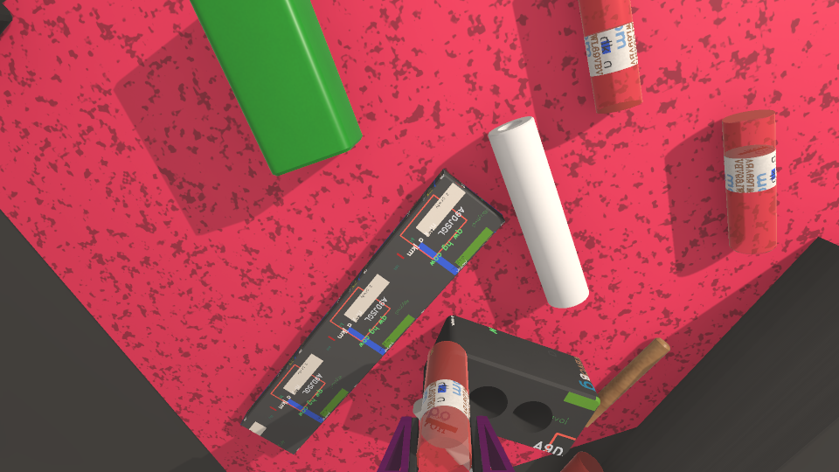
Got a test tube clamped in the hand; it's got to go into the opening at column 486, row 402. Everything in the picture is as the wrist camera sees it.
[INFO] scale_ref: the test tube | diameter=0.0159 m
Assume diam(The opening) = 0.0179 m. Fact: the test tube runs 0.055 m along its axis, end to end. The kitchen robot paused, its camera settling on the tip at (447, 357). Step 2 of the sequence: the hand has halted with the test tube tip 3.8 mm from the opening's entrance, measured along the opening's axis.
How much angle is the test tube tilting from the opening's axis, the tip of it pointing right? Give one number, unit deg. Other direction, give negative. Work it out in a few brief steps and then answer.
Tip at (447, 357)
50 mm back along its center line: (444, 448)
If it were straight, that would be at (451, 462)
The difference has a component of 5.7 px left
At about 3.39 px/mm, that's 5.7 / 3.39 = 1.7 mm
Its rear end leans asin(1.7 / 50) = 2° that way, so its tip points right
Final answer: +2
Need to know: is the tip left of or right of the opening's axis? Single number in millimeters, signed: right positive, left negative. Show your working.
Tip at (447, 357), opening at (486, 402)
Gap along the axis ≈ 3.8 mm
Pushed straight in, it lands at (447, 351)
Its miss has a component of 34.2 px left
Scale that way ≈ 2.37 px/mm
Offset = 34.2 / 2.37 = 14.4 mm
Final answer: -14.4
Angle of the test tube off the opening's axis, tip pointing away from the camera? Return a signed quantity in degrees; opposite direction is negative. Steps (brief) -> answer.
If it were straight, the test tube would be seen about 37° from end-on
It's seen about 31° from end-on
Its rear end leans 37 - 31 = 6° closer to the camera, so its tip points farther from the camera
Final answer: +6
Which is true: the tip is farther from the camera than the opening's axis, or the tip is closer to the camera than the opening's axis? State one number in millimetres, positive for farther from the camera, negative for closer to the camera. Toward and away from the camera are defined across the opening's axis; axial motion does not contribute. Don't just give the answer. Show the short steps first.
Tip at (447, 357), opening at (486, 402)
Gap along the axis ≈ 3.8 mm
Pushed straight in, it lands at (447, 351)
Its miss has a component of 54.3 px closer to the camera
Scale that way ≈ 1.92 px/mm
Offset = 54.3 / 1.92 = 28.3 mm
Final answer: -28.3
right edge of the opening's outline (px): (507, 401)
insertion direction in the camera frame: [0.03, -0.36, 0.93]
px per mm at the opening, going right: 2.3
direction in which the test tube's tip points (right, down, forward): [0.07, -0.27, 0.96]
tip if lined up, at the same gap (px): (487, 409)
